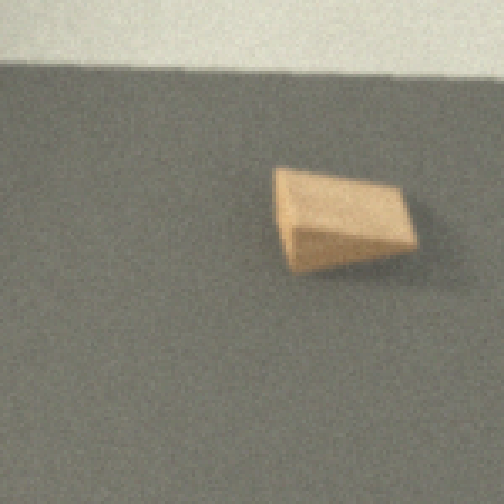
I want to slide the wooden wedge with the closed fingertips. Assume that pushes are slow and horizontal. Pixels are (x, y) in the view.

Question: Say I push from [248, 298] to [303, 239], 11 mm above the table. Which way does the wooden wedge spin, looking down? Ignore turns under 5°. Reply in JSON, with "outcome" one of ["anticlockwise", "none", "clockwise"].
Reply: {"outcome": "none"}
